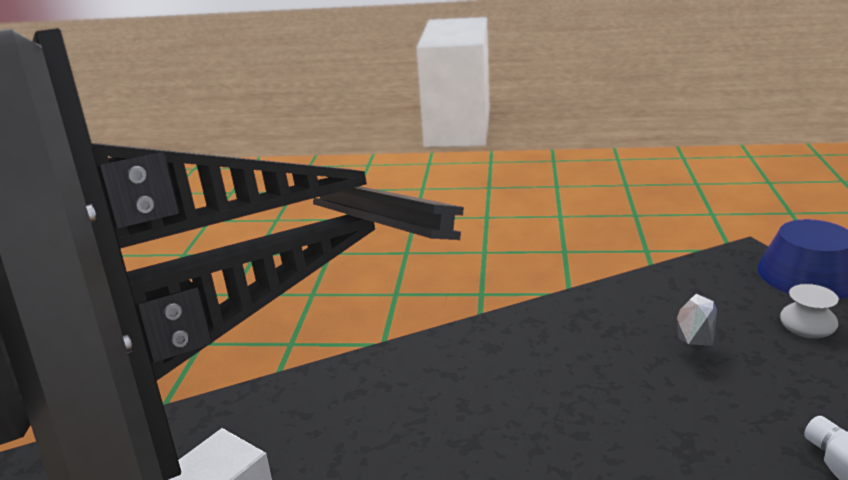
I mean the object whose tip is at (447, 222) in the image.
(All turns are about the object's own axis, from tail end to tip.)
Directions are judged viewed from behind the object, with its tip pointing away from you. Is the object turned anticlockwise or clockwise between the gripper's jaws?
Anticlockwise

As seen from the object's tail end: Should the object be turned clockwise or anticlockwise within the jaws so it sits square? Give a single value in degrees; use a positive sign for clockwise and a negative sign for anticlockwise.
18

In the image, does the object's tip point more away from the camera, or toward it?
Toward
